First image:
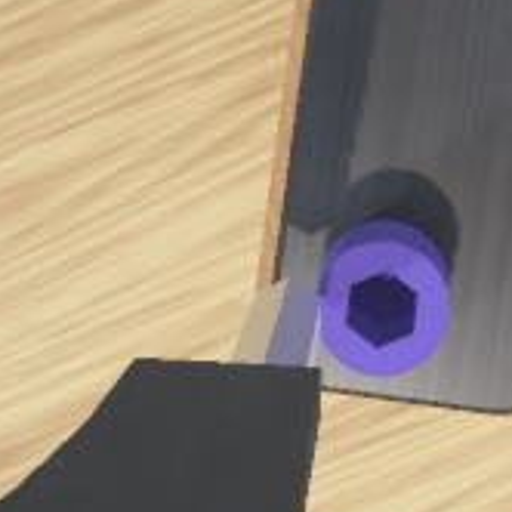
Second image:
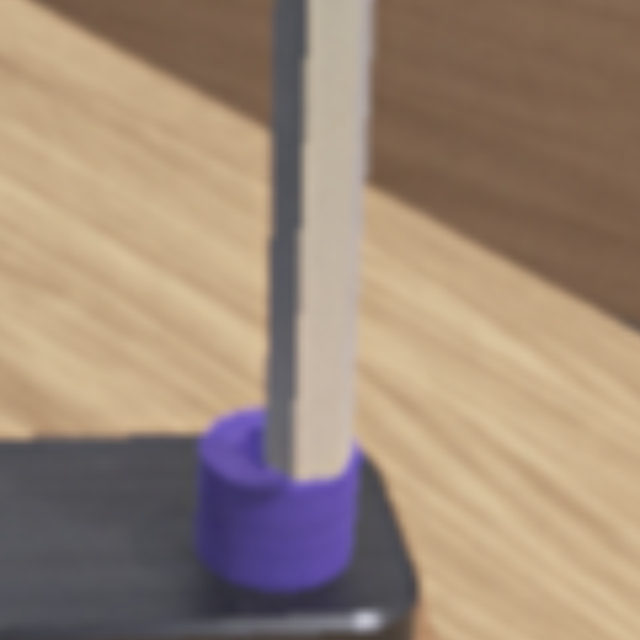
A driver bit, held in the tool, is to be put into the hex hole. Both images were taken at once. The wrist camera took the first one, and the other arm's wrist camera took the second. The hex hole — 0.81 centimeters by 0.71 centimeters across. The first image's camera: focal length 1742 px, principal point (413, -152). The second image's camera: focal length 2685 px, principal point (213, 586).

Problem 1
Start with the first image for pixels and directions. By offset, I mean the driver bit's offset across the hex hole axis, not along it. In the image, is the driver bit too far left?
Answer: Yes
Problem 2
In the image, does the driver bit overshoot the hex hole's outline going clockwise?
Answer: No.
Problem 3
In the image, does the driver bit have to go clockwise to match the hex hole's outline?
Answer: Yes.
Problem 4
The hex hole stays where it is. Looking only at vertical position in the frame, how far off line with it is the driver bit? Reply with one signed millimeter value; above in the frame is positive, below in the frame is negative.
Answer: +1 mm
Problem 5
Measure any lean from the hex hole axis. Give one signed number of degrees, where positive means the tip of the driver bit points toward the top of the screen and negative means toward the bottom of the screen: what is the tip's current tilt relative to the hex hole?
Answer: -2
